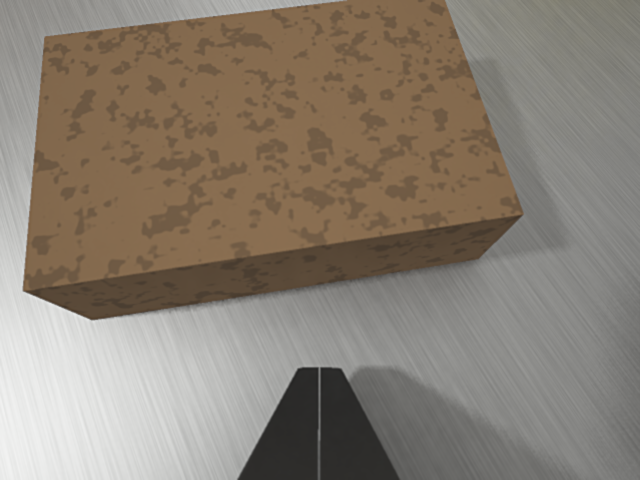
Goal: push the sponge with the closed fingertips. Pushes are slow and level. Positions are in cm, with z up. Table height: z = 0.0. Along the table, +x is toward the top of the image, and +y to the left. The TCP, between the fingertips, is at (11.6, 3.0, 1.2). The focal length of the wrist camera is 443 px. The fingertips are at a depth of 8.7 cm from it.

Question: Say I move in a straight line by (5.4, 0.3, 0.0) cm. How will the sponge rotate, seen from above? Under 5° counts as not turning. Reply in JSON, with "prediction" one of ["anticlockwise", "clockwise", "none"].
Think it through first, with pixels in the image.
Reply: The push goes from (319, 378) to (308, 147).
In the image, it goes mostly up.
The center of mass is at (269, 152).
The push's line passes right of the center of mass.
Pushing up, right of the center of mass, turns it counterclockwise.
Answer: {"prediction": "anticlockwise"}

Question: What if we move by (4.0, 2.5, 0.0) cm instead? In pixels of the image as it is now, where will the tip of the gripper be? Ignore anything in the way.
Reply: (210, 196)
